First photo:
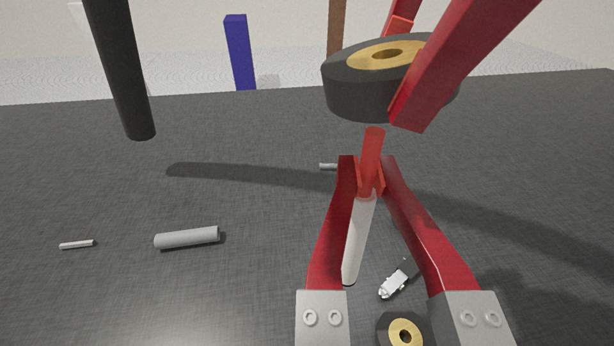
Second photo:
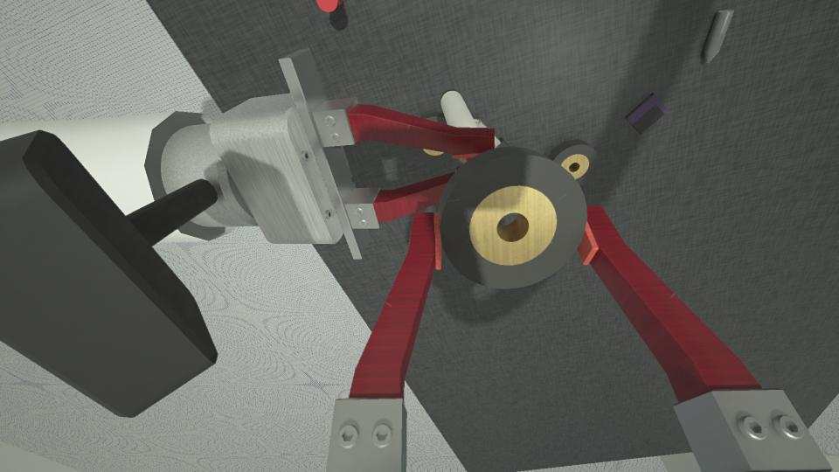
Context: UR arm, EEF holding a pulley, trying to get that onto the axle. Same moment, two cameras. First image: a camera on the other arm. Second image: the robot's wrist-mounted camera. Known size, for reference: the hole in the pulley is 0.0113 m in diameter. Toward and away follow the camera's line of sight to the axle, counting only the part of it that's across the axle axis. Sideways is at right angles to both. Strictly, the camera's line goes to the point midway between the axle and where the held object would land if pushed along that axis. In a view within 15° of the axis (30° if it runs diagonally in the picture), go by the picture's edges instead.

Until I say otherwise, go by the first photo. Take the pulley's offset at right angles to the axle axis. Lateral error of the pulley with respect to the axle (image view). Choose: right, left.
Right

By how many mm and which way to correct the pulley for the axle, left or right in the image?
1.9 mm left

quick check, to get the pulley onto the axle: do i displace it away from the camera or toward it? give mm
toward the camera, 3.5 mm

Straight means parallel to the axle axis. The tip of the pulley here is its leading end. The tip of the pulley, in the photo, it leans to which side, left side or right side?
right

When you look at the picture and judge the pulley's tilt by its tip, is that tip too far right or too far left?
The tip is too far right.

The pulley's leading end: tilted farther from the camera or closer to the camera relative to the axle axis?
farther

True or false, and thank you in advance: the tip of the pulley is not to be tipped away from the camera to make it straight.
True

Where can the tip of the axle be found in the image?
(375,130)

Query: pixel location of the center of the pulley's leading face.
(387,92)

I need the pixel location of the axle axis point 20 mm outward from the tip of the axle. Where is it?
(384,86)

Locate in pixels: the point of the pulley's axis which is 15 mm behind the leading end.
(387,54)

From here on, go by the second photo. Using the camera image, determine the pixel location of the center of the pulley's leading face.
(503,212)

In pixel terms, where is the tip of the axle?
(487,186)

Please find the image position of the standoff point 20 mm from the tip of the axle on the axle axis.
(498,212)

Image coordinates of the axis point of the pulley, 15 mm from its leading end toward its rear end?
(512,227)

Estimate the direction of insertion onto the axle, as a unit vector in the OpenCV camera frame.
[-0.05, -0.61, 0.79]

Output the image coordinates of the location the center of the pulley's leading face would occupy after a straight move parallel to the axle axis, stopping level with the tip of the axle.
(494,191)

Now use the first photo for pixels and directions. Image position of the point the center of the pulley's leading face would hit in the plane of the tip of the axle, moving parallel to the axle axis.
(380,128)

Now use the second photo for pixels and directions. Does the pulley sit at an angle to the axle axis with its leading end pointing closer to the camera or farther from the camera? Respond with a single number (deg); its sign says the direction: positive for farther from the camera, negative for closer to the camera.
13

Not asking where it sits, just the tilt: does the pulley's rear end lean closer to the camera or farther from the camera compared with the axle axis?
closer
